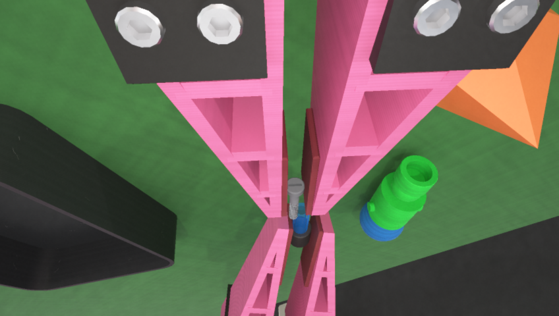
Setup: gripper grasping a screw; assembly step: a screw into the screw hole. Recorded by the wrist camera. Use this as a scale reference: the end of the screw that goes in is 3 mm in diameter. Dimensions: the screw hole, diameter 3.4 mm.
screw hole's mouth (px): (301, 210)
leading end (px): (293, 215)
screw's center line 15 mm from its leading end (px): (294, 193)
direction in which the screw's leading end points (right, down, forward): [0.01, 0.58, 0.81]
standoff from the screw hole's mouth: 0.5 mm
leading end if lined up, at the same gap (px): (301, 209)
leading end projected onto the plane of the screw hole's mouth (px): (293, 216)
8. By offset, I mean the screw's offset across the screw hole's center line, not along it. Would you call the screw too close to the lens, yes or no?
Yes
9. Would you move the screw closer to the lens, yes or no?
No
